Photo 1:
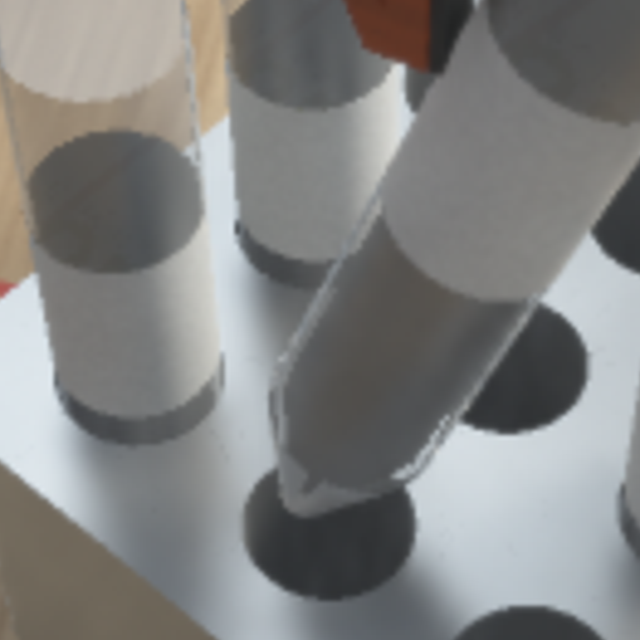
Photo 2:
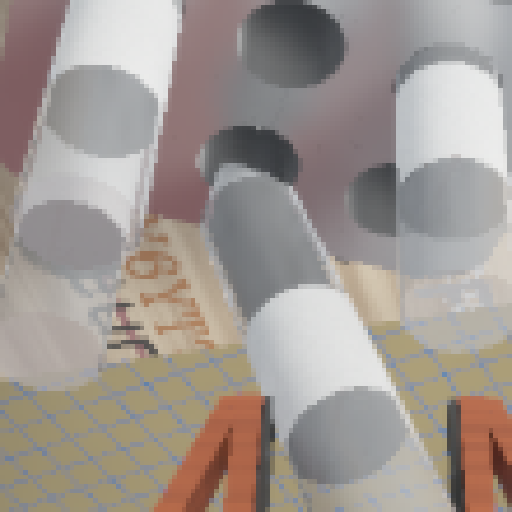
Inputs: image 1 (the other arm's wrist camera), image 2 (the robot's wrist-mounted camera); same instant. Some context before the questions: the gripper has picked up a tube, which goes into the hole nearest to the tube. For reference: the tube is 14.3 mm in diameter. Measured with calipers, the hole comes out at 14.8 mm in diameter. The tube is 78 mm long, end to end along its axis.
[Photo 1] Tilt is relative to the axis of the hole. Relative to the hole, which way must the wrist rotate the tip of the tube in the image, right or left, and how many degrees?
Right, 20 degrees
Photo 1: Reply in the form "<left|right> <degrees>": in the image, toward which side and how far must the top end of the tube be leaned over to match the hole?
left 20
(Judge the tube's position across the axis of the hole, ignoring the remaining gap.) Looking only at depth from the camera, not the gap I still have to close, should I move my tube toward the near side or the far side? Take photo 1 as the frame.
Toward the near side.
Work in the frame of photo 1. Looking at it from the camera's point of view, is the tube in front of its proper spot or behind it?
behind
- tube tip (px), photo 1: (302,498)
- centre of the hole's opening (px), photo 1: (329,524)
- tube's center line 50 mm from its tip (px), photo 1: (537,117)
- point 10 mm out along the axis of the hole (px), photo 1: (326,458)
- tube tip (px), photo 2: (230,172)
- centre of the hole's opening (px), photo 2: (249,164)
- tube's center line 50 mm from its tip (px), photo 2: (326,390)
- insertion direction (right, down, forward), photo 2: [0.01, -0.69, 0.73]
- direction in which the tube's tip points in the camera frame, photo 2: [-0.30, -0.54, 0.79]
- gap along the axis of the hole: 2 mm
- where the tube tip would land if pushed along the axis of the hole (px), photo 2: (231,163)
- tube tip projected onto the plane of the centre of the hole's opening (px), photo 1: (302,511)
